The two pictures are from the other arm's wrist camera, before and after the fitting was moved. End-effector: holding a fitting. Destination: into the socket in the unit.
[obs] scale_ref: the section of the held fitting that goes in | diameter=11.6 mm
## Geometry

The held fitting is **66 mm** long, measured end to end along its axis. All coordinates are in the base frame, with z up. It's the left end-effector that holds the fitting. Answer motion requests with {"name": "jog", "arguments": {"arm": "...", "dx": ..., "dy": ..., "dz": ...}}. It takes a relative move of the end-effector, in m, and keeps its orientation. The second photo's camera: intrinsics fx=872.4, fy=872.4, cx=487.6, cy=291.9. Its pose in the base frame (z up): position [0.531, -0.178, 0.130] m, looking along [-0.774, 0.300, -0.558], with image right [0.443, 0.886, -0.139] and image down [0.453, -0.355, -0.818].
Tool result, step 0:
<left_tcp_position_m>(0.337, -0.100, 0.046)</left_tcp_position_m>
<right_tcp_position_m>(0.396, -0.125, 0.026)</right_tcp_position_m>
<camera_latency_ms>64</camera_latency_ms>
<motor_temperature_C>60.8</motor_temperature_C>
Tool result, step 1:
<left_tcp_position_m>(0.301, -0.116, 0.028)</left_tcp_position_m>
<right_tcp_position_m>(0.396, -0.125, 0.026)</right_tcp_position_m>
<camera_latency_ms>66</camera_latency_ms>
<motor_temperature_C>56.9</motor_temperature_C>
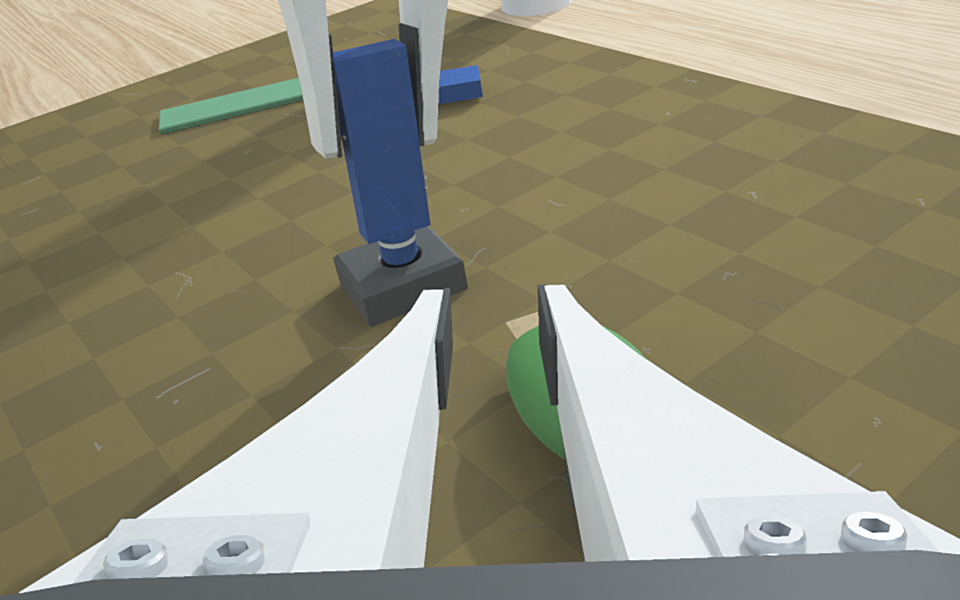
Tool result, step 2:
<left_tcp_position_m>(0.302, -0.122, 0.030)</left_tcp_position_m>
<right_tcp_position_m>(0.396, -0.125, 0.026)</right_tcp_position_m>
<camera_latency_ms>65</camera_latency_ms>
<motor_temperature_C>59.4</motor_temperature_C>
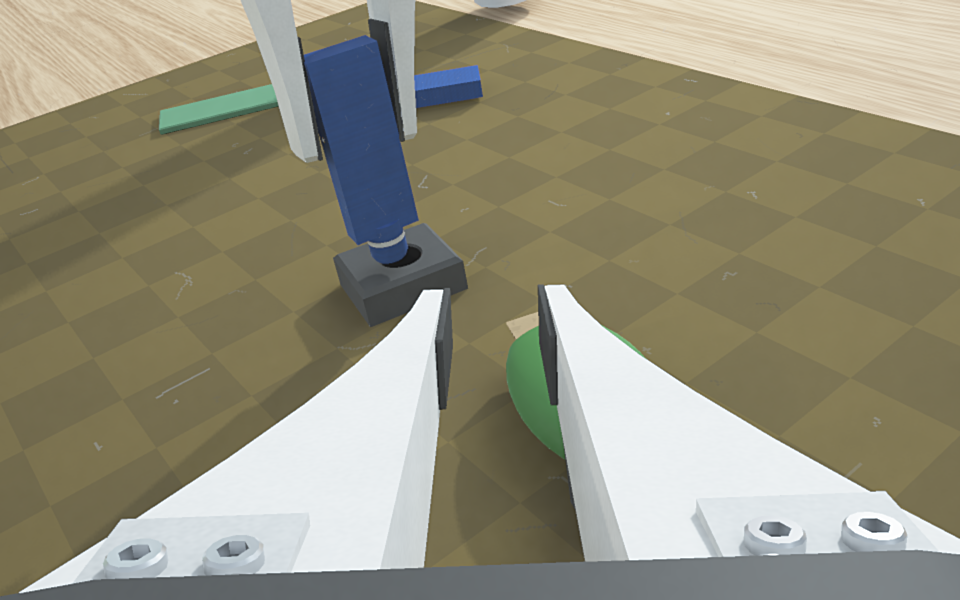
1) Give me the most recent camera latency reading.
65 ms
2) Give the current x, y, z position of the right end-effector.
(0.396, -0.125, 0.026)
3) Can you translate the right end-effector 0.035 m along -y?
{"name": "jog", "arguments": {"arm": "right", "dx": 0.000, "dy": -0.035, "dz": 0.000}}
